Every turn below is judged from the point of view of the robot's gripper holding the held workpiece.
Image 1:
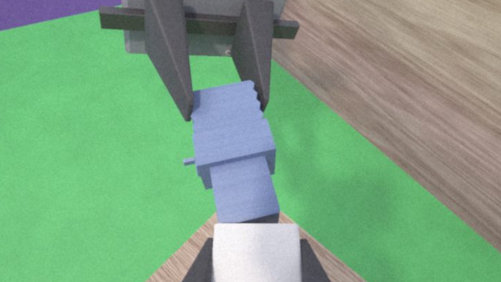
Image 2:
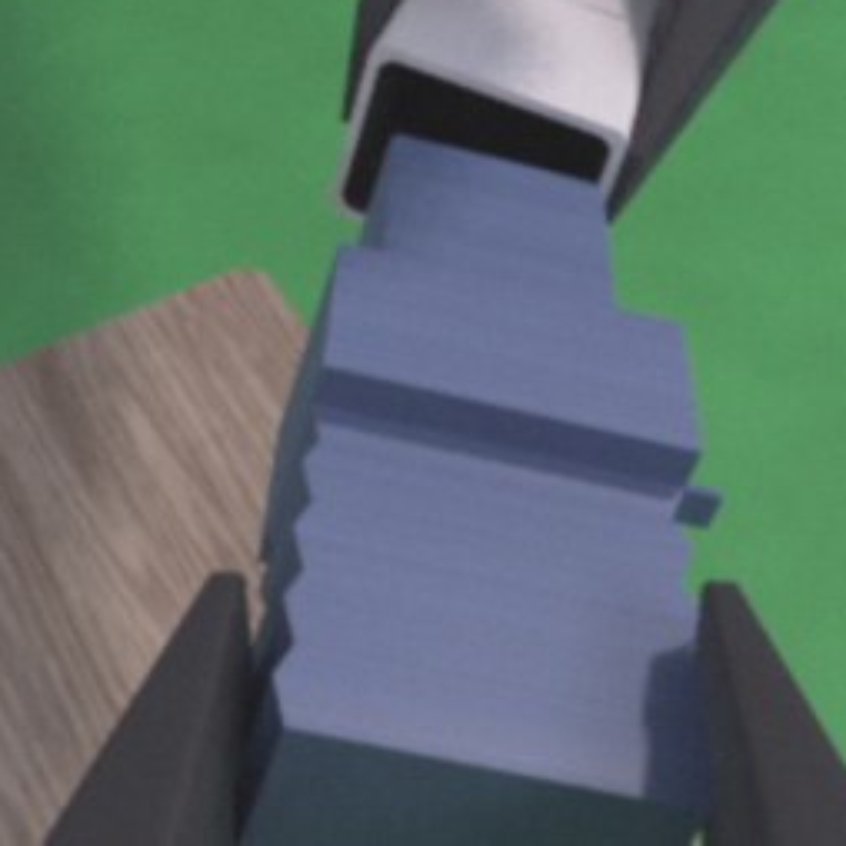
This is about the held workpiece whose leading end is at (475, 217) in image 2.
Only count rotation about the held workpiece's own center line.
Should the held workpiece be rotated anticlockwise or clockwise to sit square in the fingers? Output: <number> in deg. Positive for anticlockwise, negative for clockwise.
+16
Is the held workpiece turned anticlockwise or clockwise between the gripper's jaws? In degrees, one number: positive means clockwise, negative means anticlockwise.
+16
